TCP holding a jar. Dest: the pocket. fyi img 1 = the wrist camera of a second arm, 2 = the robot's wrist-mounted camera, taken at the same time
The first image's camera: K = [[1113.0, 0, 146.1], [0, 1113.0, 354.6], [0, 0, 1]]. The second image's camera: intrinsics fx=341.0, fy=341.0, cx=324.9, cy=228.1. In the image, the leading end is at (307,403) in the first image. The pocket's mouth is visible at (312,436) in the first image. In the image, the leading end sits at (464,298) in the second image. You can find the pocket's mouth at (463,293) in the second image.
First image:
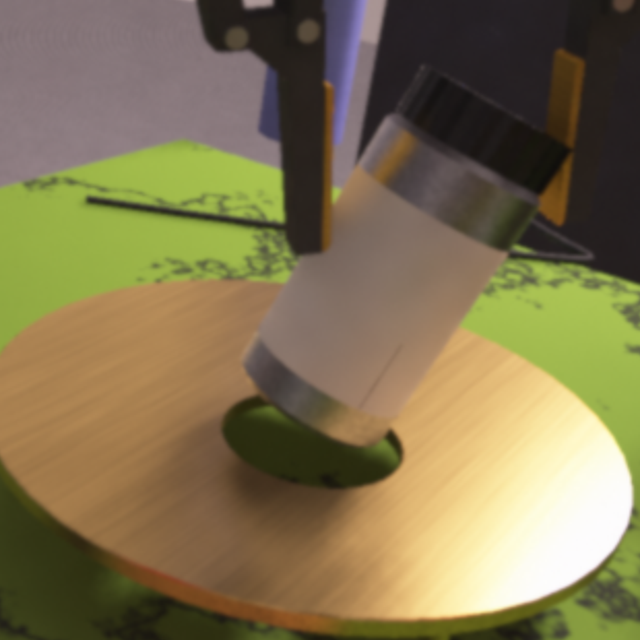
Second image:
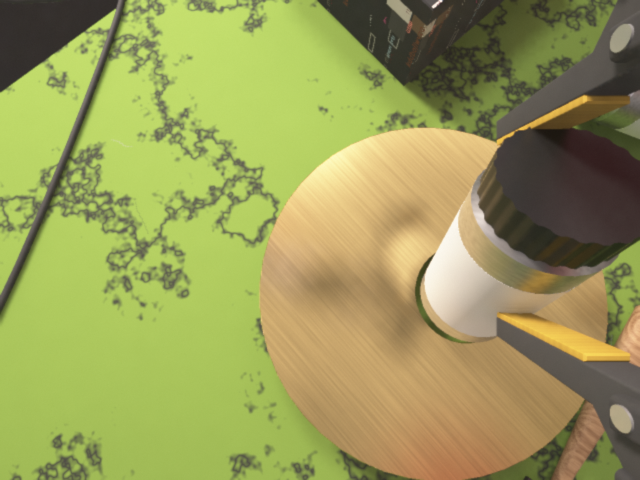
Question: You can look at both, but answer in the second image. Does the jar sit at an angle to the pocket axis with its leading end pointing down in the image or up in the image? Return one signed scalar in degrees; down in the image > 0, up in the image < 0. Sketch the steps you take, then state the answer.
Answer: Leading end at (464,298)
50 mm back along its center line: (513,244)
If it were straight, that would be at (528,305)
The difference has a component of 60.5 px up in the image
At about 3.13 px/mm, that's 60.5 / 3.13 = 19.3 mm
Its back end leans asin(19.3 / 50) = 23° that way, so its leading end points down in the image
Final answer: 23

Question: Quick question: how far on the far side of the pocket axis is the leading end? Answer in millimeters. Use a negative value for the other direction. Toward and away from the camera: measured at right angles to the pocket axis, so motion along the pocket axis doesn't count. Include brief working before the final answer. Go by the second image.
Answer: The second image: leading end at (464,298), pocket at (463,293)
The first image: leading end at (307,403), pocket at (312,436)
Let g be the gap along the axis, d the offset away from the second image's camera, and s the offset downward in the second image
s ≈ 2.1 mm
In the second image it looks 0.5 mm out along the axis: 0.36 g + 0.93 d - 0.01 s = 0.5
In the first image it looks 8.0 mm out along the axis: 0.87 g - 0.48 d - 0.14 s = 8.0
Solving: g = 8.1 mm, d = -2.6 mm
Final answer: -2.6

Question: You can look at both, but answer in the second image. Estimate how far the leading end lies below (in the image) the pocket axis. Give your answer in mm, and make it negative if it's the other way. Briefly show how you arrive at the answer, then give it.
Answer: Leading end at (464,298), pocket at (463,293)
Gap along the axis ≈ 8.2 mm
Pushed straight in, it lands at (457,297)
Its miss has a component of 4.5 px down in the image
Scale that way ≈ 2.11 px/mm
Offset = 4.5 / 2.11 = 2.1 mm
Final answer: 2.1

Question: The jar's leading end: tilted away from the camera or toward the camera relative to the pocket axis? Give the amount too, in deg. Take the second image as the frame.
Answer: Away, 3 degrees

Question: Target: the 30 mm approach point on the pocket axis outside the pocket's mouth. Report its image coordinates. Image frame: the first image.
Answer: (332,330)

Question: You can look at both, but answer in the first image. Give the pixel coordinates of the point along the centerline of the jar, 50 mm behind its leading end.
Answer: (416,233)

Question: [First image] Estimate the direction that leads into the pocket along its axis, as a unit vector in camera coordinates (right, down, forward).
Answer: [-0.09, 0.88, 0.46]

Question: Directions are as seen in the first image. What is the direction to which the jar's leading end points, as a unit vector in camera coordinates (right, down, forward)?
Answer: [-0.47, 0.82, 0.34]

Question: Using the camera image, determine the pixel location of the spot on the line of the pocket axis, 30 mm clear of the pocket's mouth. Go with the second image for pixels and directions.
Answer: (493,295)

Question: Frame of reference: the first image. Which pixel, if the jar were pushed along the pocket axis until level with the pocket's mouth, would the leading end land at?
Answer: (301,430)

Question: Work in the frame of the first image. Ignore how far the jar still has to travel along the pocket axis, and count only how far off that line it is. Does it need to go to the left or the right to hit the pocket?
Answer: right

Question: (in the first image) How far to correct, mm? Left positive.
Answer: -2.8 mm
